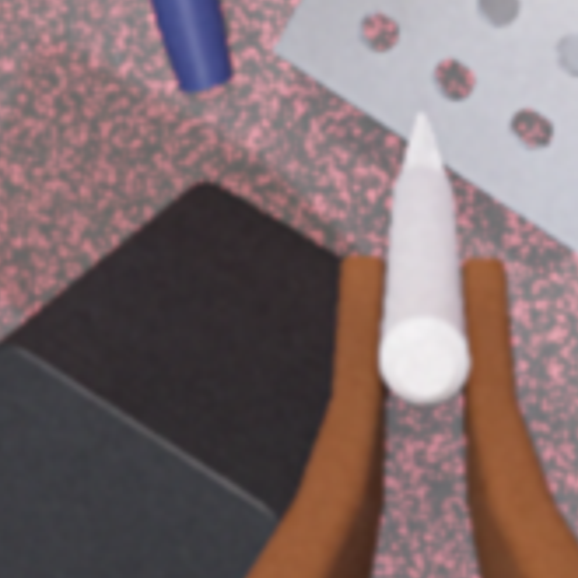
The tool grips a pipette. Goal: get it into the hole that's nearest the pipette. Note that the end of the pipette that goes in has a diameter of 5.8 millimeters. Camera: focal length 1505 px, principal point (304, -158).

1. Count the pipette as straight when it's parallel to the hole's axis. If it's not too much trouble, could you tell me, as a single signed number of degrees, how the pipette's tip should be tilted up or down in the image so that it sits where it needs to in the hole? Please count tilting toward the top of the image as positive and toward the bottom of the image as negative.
+6°

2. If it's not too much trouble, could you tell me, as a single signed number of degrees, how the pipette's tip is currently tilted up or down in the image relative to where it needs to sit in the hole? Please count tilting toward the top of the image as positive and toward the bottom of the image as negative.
-6°

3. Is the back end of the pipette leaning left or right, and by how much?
Right, 15°
